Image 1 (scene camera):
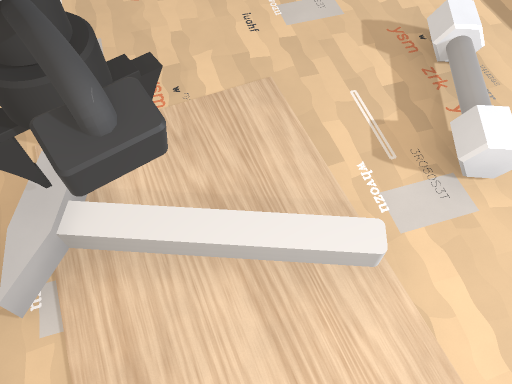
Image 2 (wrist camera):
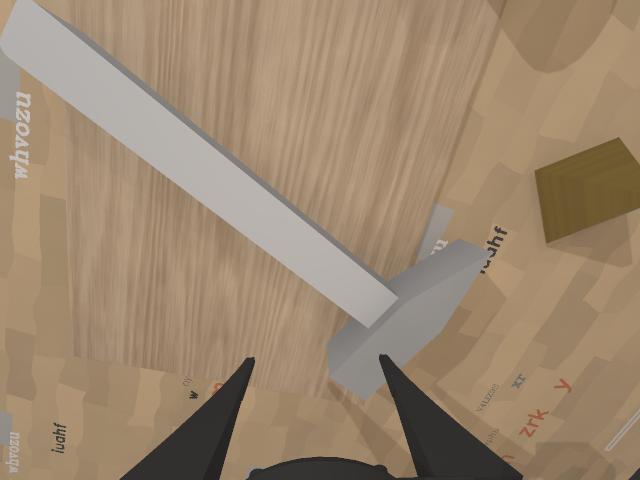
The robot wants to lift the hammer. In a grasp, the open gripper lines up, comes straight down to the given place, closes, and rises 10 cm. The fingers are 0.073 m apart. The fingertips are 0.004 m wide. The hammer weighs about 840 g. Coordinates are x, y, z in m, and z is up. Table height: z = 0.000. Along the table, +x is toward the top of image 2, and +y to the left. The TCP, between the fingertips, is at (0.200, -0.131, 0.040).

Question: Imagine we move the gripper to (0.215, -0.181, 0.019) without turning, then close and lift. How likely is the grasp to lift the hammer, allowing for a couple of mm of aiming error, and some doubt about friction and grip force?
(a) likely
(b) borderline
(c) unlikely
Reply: b
